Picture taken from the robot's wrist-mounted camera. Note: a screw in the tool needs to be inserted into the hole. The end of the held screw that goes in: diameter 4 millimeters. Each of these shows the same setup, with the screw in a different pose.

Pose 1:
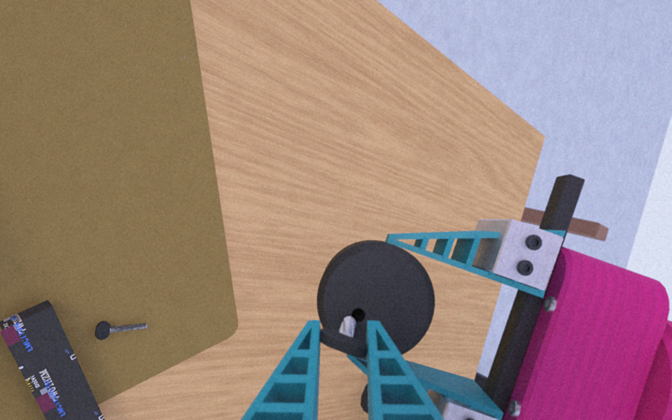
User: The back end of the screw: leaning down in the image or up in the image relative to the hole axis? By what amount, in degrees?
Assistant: 2° up
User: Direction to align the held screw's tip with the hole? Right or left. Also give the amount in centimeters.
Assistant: 0.3 cm right
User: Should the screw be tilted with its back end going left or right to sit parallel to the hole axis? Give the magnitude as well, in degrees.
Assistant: 3° right
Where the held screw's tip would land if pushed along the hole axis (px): [349, 322]

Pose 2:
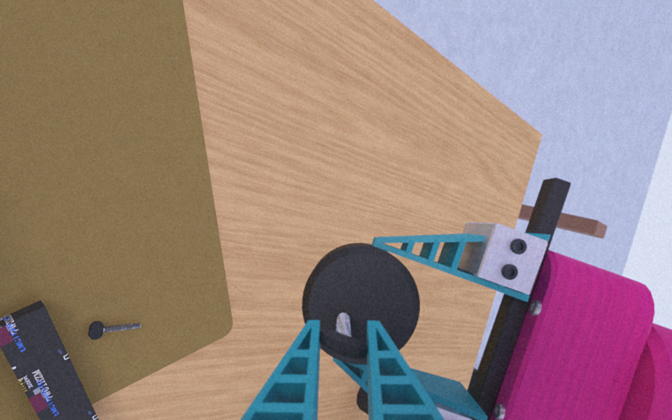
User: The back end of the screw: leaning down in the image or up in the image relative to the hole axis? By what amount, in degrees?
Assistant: 0°
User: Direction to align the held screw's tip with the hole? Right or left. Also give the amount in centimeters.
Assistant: 0.0 cm
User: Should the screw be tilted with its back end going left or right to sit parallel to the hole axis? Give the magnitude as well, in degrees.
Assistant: 0°
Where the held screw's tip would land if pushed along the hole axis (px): [343, 318]

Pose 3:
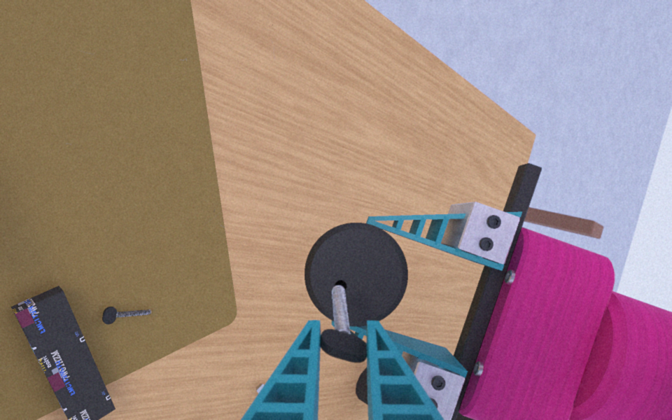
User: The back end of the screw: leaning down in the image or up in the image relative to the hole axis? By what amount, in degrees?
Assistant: 19° down
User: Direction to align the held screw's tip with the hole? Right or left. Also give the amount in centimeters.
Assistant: 0.1 cm right
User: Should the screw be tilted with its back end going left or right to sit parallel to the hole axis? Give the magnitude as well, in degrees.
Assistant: 3° left
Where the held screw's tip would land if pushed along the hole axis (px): [339, 282]

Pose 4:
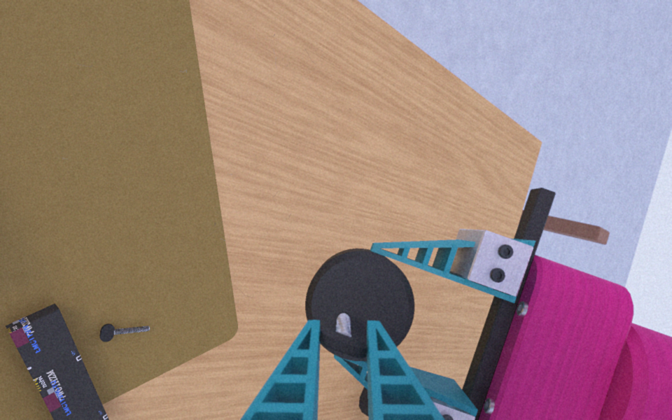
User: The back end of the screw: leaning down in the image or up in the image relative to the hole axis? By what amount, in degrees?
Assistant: 0°
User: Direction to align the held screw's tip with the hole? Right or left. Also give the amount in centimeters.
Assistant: 0.0 cm
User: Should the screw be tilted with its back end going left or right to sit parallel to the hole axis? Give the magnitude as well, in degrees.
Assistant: 0°
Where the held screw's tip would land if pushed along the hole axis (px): [343, 312]

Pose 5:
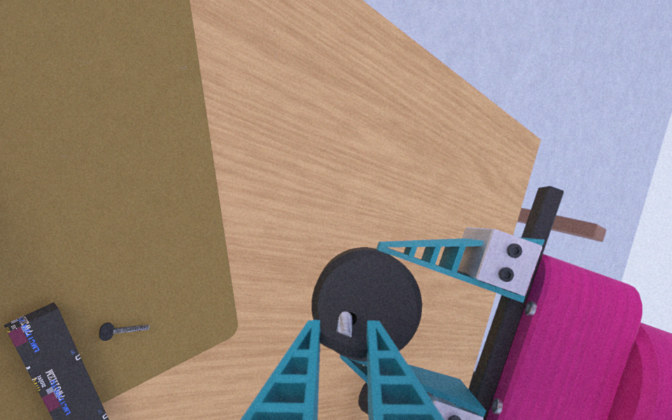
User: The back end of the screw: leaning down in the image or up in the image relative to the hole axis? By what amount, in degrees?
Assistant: 1° down
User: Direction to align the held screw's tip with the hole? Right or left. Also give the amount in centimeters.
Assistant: 0.2 cm right
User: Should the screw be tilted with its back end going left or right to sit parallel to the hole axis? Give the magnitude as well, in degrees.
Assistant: 1° right
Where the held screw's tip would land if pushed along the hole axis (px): [345, 312]

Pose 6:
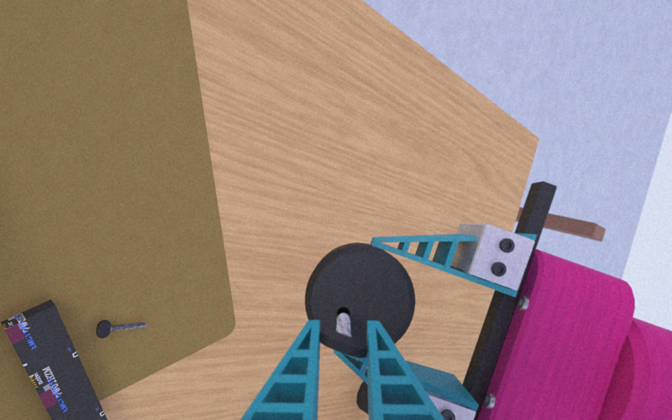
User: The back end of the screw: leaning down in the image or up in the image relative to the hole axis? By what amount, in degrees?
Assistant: 0°
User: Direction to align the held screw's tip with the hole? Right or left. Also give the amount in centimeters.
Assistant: 0.0 cm
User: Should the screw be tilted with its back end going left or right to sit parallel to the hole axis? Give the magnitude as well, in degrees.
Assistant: 0°
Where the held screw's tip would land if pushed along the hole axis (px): [343, 313]

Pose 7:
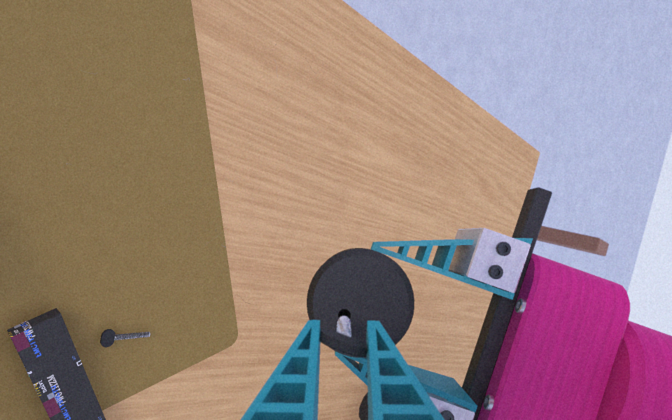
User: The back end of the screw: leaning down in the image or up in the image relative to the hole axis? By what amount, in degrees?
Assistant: 0°
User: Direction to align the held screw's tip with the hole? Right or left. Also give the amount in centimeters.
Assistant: 0.0 cm
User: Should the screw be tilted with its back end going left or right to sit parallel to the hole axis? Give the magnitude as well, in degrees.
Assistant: 0°
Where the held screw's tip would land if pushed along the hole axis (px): [344, 315]

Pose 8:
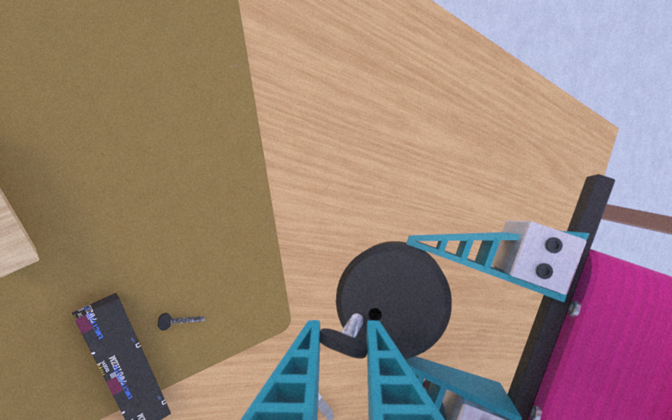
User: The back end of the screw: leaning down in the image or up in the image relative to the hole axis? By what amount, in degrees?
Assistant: 1° up
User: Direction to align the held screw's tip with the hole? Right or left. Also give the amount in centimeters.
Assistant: 0.5 cm right
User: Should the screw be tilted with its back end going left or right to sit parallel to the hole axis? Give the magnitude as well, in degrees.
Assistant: 0°
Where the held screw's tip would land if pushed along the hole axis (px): [359, 316]
